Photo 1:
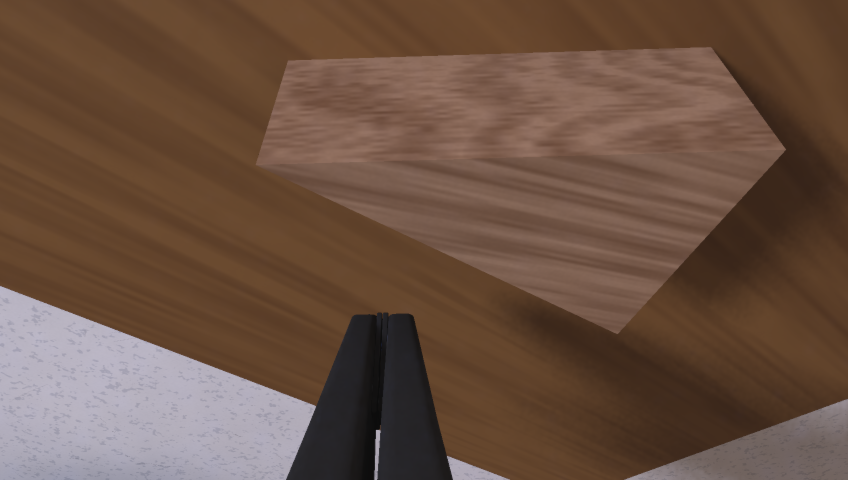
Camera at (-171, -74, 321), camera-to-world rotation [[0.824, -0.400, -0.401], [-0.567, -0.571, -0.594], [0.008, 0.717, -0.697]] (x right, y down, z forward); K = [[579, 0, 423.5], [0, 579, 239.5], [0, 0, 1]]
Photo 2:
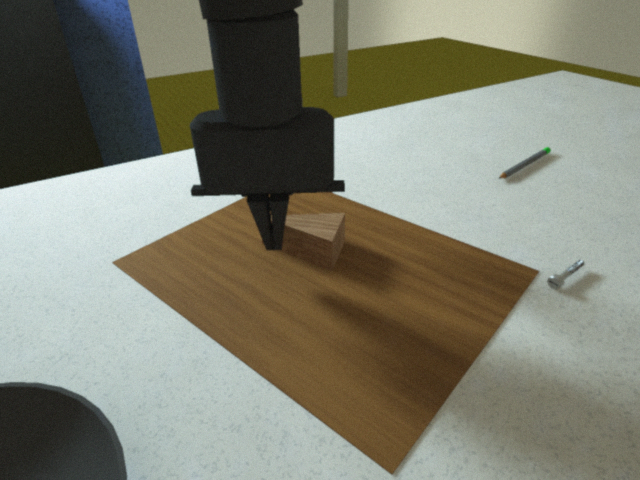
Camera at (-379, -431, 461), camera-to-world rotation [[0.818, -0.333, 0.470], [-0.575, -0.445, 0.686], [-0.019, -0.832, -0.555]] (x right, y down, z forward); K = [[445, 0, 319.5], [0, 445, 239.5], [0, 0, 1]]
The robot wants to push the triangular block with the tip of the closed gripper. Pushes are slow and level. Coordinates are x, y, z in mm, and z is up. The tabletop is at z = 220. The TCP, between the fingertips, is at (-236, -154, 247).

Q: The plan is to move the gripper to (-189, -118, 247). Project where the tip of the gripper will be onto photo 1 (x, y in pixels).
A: (493, 95)

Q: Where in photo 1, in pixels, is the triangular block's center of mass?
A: (544, 170)

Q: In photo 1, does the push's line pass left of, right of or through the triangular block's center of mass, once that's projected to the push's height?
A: Left of it

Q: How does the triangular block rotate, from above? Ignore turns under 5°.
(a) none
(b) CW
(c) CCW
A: b
